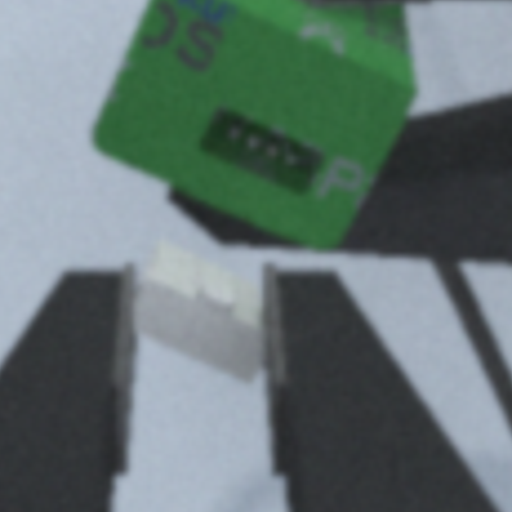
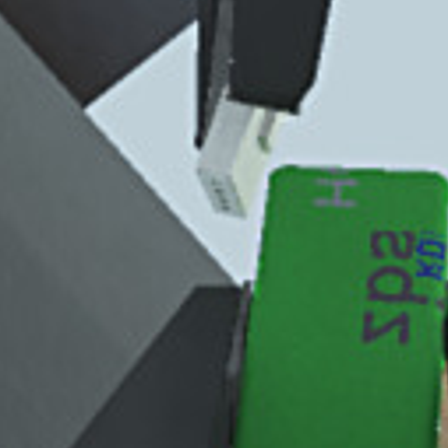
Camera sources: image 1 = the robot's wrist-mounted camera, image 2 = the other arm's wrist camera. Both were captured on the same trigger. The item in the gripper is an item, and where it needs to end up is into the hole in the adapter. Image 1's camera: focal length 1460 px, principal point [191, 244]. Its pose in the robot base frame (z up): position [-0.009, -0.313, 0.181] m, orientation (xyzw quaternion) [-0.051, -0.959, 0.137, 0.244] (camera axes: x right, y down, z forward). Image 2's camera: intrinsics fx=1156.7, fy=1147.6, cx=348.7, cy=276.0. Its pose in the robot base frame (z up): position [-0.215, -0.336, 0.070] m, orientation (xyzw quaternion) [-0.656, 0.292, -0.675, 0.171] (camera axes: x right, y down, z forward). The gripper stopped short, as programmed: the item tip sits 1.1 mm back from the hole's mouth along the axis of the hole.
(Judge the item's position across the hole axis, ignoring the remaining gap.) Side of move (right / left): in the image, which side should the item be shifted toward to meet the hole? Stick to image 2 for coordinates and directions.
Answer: Right

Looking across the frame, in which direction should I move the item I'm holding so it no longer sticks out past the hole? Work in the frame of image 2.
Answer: To the right.

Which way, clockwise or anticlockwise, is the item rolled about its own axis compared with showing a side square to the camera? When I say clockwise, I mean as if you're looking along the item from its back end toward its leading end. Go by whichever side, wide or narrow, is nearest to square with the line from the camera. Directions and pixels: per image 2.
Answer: clockwise

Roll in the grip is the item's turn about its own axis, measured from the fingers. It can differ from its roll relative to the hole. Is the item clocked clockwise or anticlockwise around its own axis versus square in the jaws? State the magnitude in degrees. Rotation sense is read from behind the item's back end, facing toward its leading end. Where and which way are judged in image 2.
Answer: clockwise, 26°

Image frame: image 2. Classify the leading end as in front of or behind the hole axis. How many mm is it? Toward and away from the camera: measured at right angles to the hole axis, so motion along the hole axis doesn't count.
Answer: behind, 3 mm

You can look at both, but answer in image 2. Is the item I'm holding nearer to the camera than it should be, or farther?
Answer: It's farther than it should be.

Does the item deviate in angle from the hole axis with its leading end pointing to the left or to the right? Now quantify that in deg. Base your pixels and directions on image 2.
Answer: left, 10°

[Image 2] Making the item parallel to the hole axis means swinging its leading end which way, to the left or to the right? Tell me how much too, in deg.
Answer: right, 10°

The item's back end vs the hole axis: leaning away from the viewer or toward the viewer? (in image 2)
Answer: toward
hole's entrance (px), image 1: [261, 151]
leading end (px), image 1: [199, 281]
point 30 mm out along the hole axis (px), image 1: [240, 282]
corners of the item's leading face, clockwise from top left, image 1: [158, 237], [260, 285], [240, 325], [139, 278]
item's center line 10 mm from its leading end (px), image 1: [199, 310]
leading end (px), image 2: [221, 195]
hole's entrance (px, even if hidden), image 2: [342, 209]
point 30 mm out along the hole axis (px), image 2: [363, 3]
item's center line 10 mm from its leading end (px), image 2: [246, 125]
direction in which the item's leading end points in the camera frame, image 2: [-0.27, 0.89, -0.37]
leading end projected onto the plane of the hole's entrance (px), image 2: [219, 204]
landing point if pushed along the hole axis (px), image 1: [200, 277]
